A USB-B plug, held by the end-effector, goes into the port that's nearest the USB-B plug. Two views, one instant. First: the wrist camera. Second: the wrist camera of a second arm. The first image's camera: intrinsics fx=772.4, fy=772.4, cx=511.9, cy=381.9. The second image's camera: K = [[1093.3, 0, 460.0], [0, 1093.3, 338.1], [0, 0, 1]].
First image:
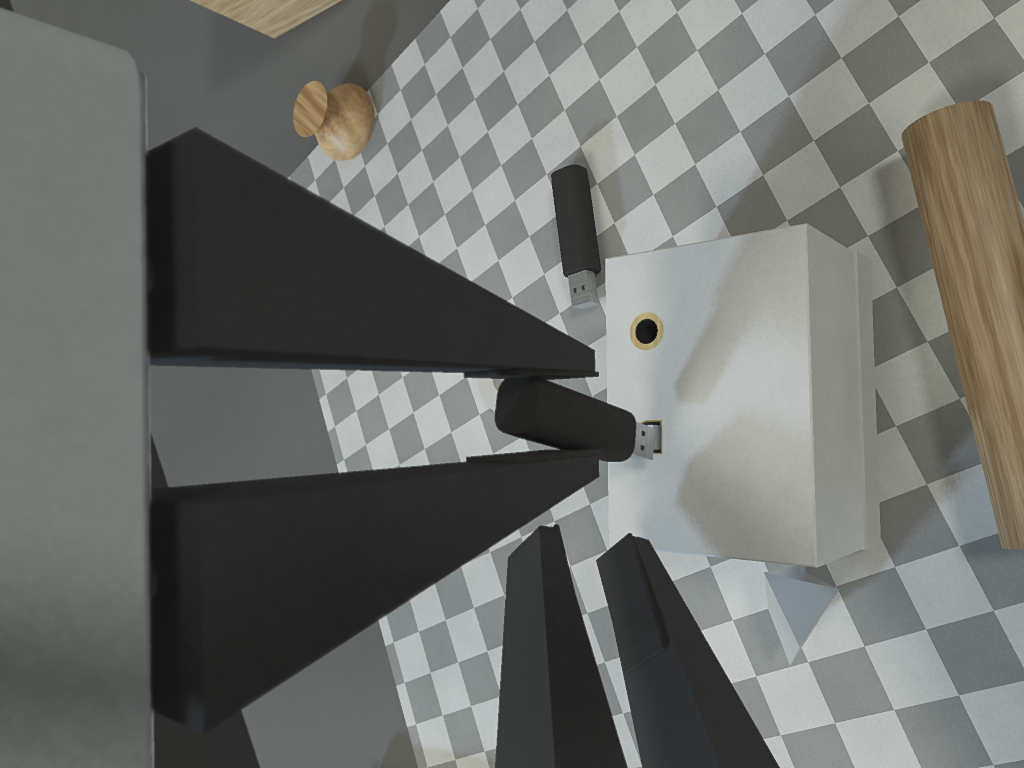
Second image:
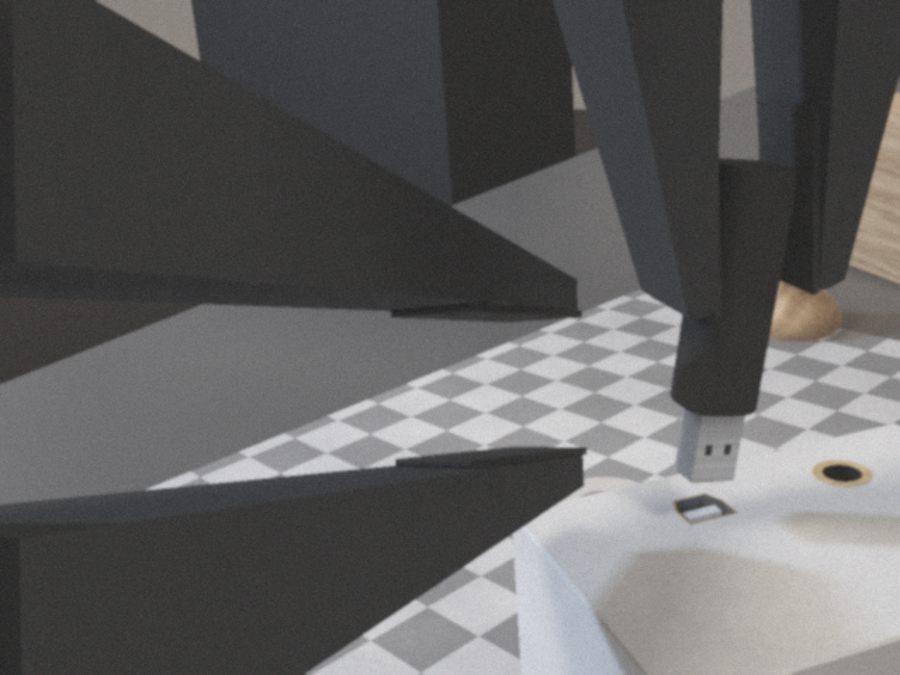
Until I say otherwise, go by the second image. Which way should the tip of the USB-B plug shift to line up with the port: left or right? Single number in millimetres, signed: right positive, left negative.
0.2
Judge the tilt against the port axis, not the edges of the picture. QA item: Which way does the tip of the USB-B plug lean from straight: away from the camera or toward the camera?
The tip leans 5.5° toward the camera.
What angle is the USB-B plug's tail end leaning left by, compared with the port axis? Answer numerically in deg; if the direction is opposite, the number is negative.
-8.5
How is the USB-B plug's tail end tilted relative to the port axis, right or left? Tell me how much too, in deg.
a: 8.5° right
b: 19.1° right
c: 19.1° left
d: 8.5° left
a
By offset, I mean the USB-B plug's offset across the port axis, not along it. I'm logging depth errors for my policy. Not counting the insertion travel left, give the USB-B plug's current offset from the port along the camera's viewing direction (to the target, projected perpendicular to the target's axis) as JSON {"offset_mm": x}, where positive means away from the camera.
{"offset_mm": -3.2}
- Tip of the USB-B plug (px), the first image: (641, 444)
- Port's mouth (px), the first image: (648, 437)
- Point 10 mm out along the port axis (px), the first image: (628, 437)
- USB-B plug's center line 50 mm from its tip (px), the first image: (518, 404)
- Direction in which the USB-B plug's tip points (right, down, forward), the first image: [0.63, 0.22, 0.74]
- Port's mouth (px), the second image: (701, 507)
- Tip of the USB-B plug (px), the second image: (700, 473)
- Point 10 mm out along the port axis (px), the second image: (701, 454)
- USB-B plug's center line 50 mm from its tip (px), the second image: (752, 169)
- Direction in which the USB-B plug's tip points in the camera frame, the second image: [-0.09, 0.96, 0.28]
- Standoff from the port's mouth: 8.1 mm
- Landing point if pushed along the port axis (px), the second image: (700, 517)
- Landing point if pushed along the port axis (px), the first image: (657, 444)
